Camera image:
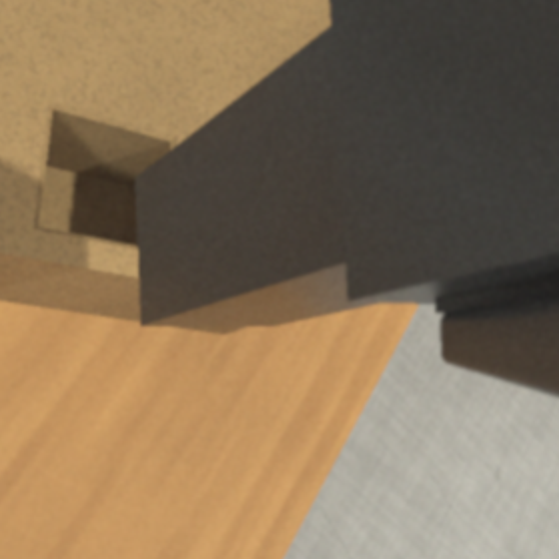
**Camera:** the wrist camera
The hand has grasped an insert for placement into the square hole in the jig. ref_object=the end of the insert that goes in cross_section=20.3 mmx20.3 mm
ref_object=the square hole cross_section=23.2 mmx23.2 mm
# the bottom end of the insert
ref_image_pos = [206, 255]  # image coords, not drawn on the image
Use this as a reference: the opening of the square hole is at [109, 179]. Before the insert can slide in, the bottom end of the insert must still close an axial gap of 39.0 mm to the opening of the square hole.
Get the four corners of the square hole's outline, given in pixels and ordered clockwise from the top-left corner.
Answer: [54, 106], [172, 139], [162, 249], [39, 225]
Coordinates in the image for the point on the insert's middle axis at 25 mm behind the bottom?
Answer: [301, 213]
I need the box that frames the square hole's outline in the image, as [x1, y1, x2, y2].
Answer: [39, 106, 172, 249]
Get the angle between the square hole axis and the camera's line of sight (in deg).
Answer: 26
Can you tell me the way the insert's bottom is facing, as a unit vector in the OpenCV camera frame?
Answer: [-0.54, 0.11, 0.83]
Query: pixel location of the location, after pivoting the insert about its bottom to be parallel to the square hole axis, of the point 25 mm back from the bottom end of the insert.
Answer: [292, 202]
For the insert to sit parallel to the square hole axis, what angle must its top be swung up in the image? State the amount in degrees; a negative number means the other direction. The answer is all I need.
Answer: 3
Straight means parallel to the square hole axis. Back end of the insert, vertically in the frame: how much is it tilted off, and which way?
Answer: 3°, down
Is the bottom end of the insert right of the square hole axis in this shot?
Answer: Yes
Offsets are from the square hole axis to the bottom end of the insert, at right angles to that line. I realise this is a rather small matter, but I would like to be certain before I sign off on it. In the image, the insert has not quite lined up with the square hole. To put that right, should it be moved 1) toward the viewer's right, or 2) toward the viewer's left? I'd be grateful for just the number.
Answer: 2
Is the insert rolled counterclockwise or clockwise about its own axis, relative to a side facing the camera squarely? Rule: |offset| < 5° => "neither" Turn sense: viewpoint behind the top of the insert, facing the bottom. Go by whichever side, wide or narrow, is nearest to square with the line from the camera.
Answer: Clockwise
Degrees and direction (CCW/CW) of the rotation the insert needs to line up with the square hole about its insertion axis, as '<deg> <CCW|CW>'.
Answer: 8 CW
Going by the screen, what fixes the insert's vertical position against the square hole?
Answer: Bring it higher
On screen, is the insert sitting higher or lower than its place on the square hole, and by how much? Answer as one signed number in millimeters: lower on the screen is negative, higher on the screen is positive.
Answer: -24.1 mm
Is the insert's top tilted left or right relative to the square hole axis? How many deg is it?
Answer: 3° right
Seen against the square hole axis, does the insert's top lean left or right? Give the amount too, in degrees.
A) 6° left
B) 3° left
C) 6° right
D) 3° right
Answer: D
